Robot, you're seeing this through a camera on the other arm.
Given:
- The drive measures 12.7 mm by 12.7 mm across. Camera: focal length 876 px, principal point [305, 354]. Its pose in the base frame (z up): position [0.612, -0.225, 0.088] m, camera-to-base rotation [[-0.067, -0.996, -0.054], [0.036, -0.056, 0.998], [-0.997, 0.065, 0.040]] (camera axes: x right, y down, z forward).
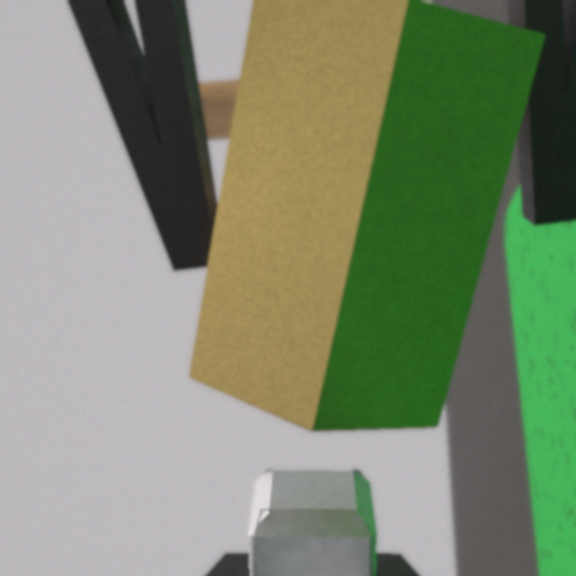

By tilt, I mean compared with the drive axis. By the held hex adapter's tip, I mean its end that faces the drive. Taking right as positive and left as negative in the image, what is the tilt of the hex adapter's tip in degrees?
-12°
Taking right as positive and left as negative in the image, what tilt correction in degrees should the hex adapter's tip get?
12°
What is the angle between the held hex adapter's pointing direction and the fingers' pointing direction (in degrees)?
19
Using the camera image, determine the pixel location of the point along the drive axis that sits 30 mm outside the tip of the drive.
[313, 198]
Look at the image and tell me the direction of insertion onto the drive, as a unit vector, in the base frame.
[-0.96, 0.26, 0.07]
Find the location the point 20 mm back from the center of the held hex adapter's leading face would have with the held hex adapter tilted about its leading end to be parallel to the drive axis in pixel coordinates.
[315, 166]
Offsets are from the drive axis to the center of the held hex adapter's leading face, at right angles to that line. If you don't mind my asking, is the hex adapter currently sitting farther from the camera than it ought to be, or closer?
closer
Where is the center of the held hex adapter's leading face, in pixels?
[315, 379]
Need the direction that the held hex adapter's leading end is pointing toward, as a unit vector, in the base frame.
[-0.93, 0.25, 0.27]
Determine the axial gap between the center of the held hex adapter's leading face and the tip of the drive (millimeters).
13
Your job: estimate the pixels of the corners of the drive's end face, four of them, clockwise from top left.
[265, 466], [360, 466], [366, 513], [259, 513]
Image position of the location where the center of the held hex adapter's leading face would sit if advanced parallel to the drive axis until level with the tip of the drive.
[314, 505]
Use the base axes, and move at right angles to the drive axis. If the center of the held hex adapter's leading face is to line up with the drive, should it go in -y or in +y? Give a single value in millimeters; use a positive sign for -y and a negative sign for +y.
-4
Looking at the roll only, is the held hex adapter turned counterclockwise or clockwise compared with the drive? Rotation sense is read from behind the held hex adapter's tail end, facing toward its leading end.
clockwise
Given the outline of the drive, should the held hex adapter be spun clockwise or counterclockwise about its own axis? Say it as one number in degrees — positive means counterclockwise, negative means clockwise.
+2
